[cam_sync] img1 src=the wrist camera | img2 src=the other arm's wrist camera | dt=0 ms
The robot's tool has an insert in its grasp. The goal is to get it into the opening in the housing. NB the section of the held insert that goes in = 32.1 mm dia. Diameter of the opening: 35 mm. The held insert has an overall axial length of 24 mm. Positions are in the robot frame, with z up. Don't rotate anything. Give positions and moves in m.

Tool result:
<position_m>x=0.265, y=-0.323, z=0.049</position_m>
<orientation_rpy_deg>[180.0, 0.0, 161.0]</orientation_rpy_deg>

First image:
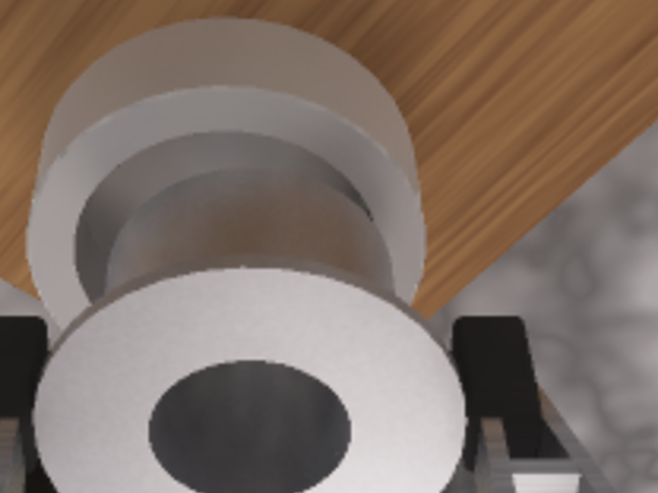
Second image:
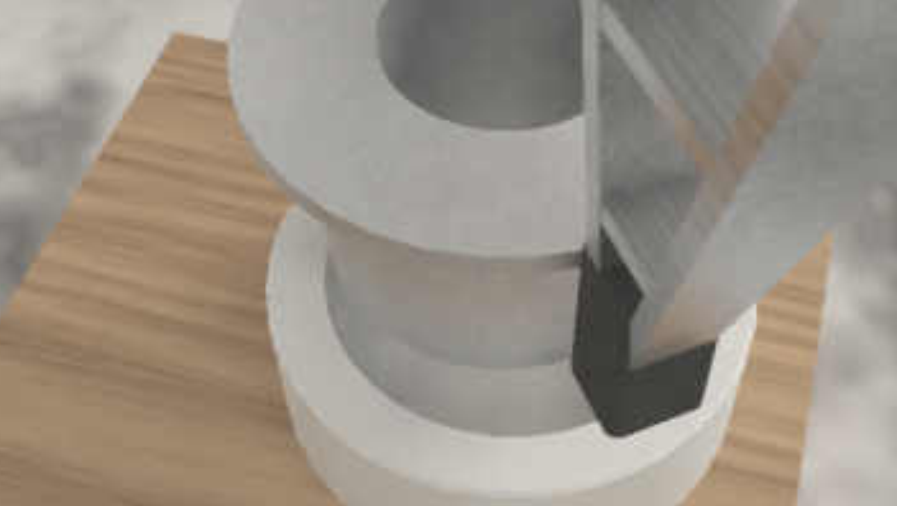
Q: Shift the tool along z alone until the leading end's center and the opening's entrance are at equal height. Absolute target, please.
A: x=0.265, y=-0.323, z=0.045
